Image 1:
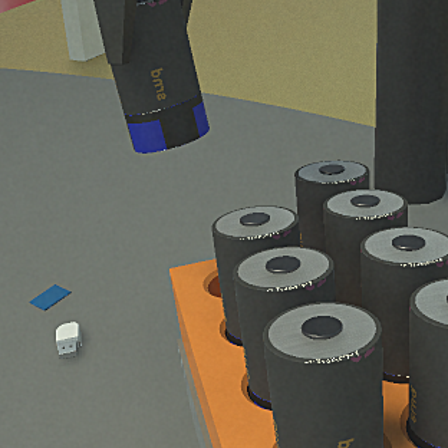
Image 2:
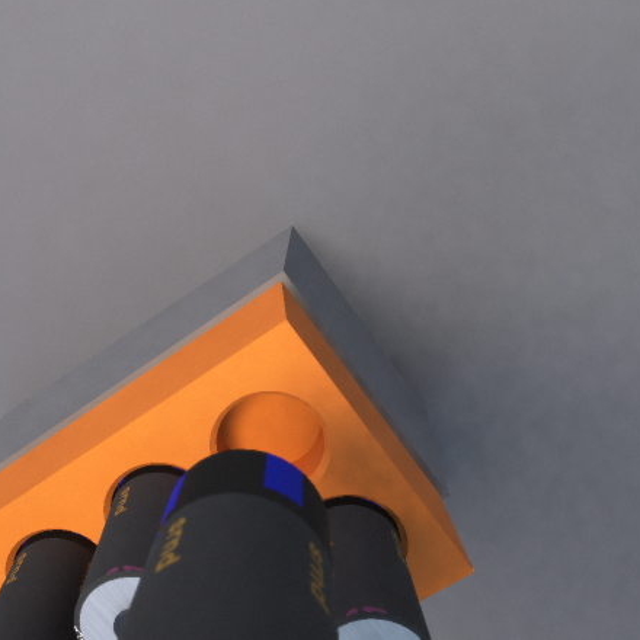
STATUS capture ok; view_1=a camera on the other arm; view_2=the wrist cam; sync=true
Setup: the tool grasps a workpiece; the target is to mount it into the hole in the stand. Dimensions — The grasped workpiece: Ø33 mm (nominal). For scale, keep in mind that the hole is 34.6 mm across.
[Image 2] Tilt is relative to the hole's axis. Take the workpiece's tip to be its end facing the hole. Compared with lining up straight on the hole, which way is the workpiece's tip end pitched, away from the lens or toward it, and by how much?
Away from the lens, 6°
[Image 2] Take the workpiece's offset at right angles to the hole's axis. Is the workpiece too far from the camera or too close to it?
Too close to the camera, by 24 mm.
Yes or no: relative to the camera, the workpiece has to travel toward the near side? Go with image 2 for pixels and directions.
No
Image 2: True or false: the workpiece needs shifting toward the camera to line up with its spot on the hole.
False
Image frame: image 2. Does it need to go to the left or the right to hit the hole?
right
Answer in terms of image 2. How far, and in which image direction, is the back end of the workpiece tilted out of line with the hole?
4° to the left
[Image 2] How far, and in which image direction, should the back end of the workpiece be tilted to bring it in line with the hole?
4° to the right
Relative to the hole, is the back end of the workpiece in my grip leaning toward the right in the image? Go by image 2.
No
